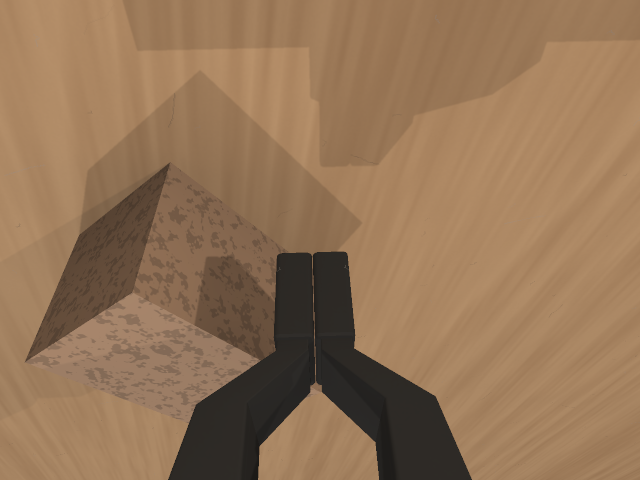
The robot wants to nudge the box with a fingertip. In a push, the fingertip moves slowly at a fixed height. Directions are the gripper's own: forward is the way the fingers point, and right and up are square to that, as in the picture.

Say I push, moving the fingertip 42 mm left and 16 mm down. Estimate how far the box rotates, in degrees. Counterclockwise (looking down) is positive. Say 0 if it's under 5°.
25
